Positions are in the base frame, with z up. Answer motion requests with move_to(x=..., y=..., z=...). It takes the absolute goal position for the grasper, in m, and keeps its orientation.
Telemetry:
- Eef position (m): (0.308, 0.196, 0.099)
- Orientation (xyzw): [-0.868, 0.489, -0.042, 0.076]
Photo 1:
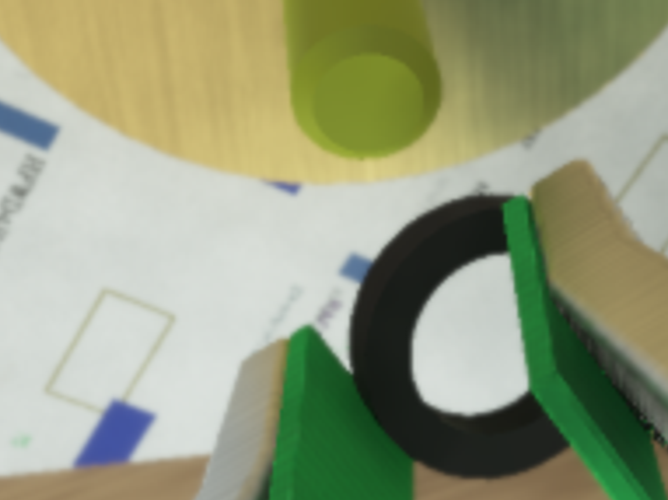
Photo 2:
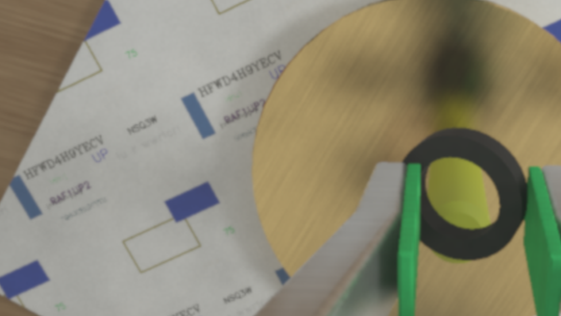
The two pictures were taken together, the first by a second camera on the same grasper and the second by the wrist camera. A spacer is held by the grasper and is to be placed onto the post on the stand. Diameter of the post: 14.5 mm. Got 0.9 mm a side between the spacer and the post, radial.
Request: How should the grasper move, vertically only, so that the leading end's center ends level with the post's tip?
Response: move_to(x=0.308, y=0.196, z=0.082)
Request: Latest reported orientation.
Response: [-0.868, 0.489, -0.042, 0.076]
